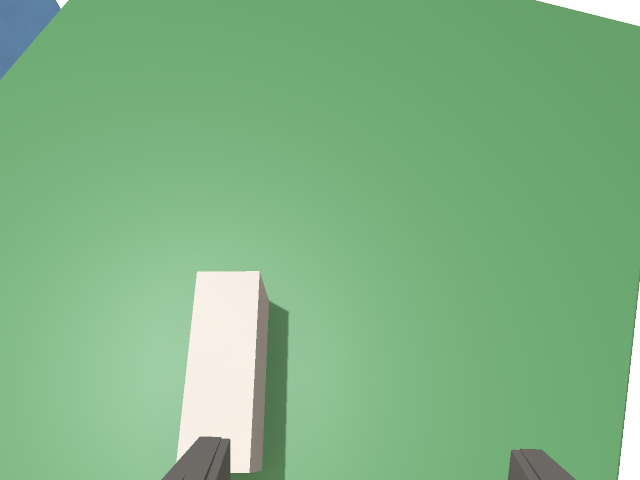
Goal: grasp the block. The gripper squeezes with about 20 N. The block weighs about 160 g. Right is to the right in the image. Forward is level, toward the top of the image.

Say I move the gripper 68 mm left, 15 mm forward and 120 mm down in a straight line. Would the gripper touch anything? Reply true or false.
false
